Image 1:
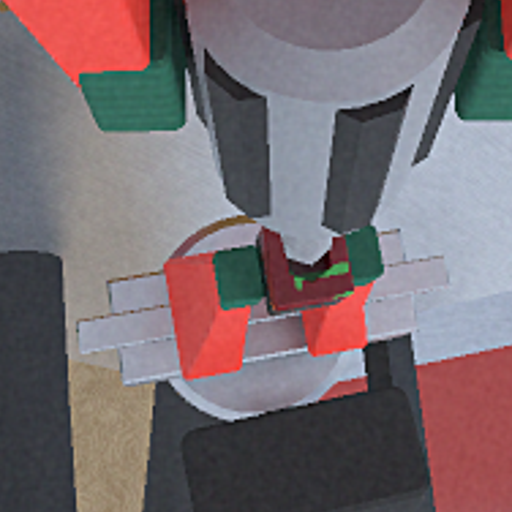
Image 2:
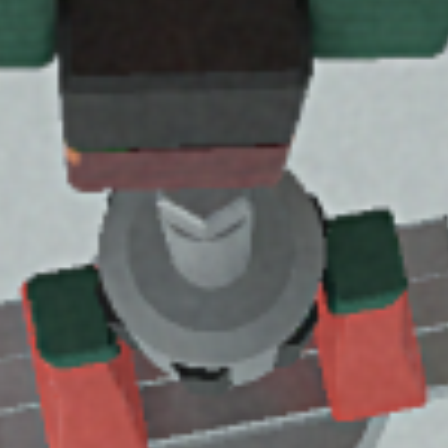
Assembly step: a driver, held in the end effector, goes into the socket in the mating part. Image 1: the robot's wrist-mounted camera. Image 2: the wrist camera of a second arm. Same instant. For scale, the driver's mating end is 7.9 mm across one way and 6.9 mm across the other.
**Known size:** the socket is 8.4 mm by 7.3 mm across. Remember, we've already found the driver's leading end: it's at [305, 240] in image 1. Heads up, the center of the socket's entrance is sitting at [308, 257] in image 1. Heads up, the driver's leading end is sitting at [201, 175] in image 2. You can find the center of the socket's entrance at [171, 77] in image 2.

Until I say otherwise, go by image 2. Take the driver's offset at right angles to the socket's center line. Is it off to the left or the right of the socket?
right

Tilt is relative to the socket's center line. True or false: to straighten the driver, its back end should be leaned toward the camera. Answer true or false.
true
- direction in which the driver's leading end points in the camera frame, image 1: [-0.01, 0.28, 0.96]
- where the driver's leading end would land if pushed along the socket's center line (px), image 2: [217, 72]
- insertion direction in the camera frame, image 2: [0.00, -0.28, -0.96]

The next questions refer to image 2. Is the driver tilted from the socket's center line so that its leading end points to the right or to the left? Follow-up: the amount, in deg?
2° left

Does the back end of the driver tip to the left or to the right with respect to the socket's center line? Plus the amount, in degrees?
2° right
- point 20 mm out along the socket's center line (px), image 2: [164, 153]
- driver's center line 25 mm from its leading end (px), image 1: [308, 202]
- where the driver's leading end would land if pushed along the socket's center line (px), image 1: [291, 259]

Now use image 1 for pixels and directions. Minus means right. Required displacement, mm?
-3 mm

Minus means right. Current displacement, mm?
3 mm

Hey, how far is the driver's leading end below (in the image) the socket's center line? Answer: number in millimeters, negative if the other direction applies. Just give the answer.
0

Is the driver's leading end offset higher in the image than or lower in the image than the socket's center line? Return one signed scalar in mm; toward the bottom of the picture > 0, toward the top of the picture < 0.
0
